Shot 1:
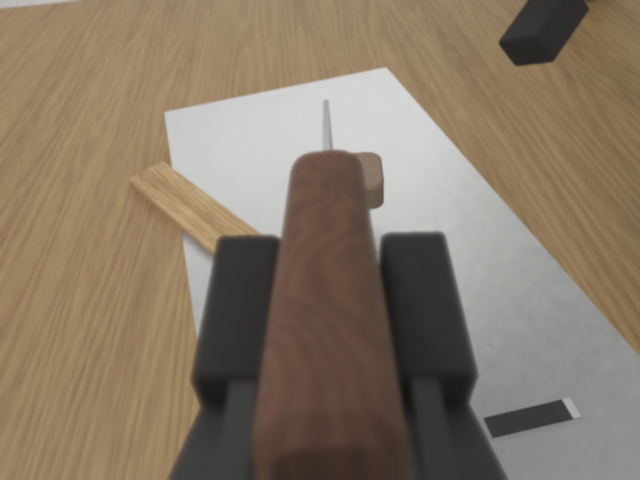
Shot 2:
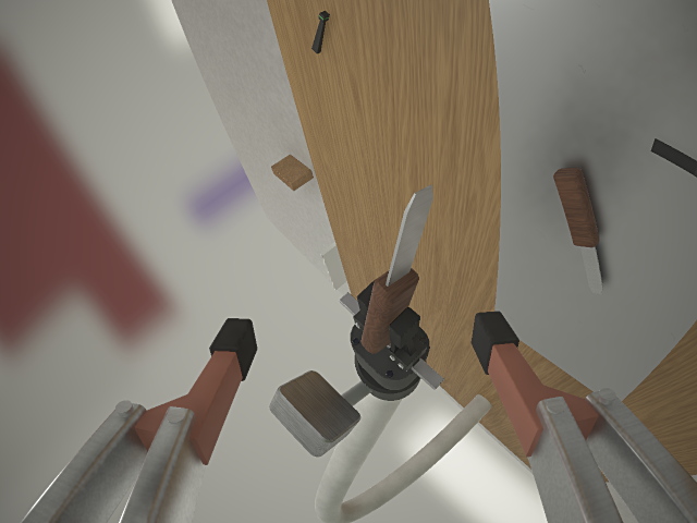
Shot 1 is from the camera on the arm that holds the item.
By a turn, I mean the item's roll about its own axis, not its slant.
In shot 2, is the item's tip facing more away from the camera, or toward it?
toward
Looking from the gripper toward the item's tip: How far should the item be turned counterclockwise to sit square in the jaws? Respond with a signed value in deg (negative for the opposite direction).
-4
